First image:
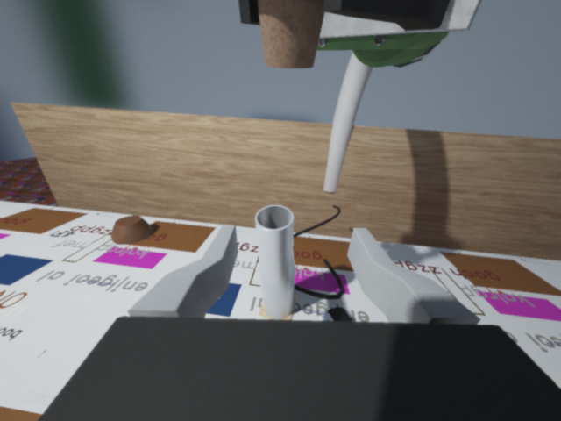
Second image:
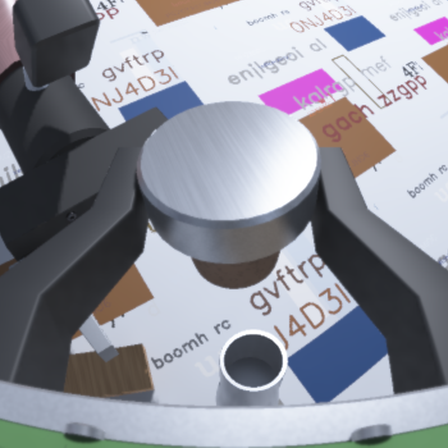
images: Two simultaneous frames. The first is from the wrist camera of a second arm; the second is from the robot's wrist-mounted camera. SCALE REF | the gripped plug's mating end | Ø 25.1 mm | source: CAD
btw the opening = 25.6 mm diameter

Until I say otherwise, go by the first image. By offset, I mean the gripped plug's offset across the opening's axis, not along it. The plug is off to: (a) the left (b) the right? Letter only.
b
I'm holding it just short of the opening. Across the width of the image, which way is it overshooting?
To the right.
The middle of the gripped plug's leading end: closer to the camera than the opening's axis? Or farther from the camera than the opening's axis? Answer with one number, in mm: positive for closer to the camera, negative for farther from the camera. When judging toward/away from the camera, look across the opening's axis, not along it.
2.9
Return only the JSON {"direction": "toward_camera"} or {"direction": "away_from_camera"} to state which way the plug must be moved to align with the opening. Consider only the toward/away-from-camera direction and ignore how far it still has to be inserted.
{"direction": "away_from_camera"}
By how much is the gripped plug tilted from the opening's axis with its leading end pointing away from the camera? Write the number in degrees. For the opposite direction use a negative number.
3
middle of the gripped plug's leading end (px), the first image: (289, 65)
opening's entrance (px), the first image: (274, 216)
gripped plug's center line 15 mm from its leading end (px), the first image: (291, 17)
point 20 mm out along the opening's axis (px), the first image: (273, 194)
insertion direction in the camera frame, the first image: [0.01, 0.78, 0.63]
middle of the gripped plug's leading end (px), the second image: (235, 252)
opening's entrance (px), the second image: (253, 359)
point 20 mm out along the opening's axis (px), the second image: (256, 343)
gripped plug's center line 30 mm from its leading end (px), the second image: (228, 162)
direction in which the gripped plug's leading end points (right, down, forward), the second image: [0.07, 0.76, 0.64]
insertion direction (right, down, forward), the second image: [0.01, 0.76, 0.65]
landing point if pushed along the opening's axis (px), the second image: (232, 368)
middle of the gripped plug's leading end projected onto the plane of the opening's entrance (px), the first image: (287, 219)
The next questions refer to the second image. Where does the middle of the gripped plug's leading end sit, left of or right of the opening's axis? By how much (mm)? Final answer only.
left, 8.6 mm
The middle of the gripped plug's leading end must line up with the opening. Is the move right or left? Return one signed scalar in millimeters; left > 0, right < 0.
-8.6
